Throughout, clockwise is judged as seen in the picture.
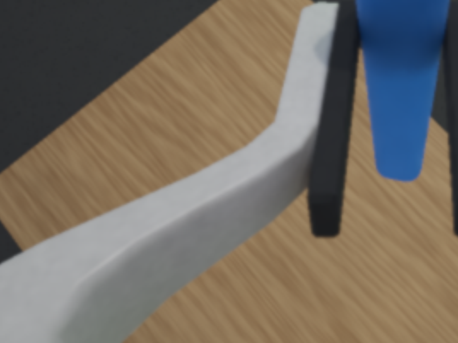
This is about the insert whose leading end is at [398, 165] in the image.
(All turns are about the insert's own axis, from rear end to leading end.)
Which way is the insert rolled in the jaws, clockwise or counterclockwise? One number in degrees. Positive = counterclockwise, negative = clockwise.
-11
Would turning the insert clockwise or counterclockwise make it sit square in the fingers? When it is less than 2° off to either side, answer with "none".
Counterclockwise
